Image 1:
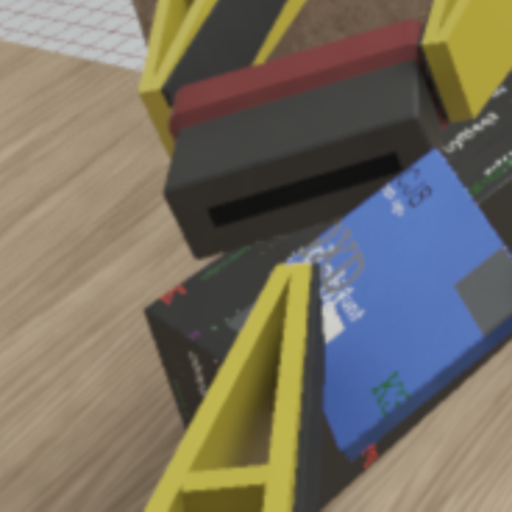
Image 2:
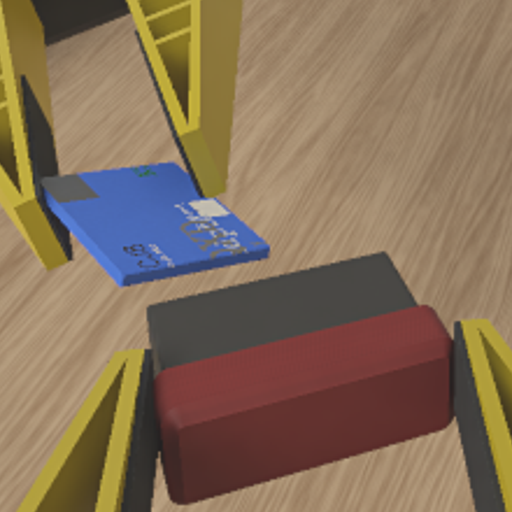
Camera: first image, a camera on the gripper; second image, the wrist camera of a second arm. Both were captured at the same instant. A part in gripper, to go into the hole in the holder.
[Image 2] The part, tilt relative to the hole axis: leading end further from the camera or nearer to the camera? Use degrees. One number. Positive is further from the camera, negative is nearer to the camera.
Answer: 4

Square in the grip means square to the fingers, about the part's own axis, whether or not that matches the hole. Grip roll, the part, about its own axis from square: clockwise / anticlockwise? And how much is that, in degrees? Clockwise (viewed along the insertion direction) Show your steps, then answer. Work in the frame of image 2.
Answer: Across its leading end, its midline runs from (122,281) to (270,252)
Square in the fingers, that would run from (127,317) to (267,218)
So it's rolled about 30° anticlockwise
So: 30° anticlockwise

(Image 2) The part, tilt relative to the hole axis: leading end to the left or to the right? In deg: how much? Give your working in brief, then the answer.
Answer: Leading end at (199,266)
30 mm back along its center line: (111,180)
If it were straight, that would be at (165,166)
The difference has a component of 55.0 px to the left
At about 6.32 px/mm, that's 55.0 / 6.32 = 8.7 mm
Its tail end leans asin(8.7 / 30) = 17° that way, so its leading end points to the right
So: 17° right

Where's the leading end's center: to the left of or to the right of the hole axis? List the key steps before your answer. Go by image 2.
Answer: Leading end at (199,266), hole at (272,311)
Gap along the axis ≈ 11.4 mm
Pushed straight in, it lands at (215,313)
Its miss has a component of 54.6 px to the left
Scale that way ≈ 7.51 px/mm
Offset = 54.6 / 7.51 = 7.3 mm
So: left

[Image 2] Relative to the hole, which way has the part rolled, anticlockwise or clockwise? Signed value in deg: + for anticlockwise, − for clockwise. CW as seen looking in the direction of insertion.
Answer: 14

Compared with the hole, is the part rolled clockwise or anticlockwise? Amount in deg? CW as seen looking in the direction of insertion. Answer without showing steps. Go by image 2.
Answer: 14° anticlockwise

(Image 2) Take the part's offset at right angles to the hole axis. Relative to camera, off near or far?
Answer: Near

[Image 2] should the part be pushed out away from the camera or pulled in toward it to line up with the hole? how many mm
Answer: pushed out away from the camera, 3.7 mm
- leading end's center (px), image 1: (358,215)
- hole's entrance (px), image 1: (305,189)
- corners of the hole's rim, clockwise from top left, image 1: (206,208), (395,151), (403,171), (215,228)
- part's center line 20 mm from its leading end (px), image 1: (408,309)
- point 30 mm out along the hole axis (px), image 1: (290,357)
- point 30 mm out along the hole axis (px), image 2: (227,201)
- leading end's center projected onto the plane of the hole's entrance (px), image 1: (360,160)
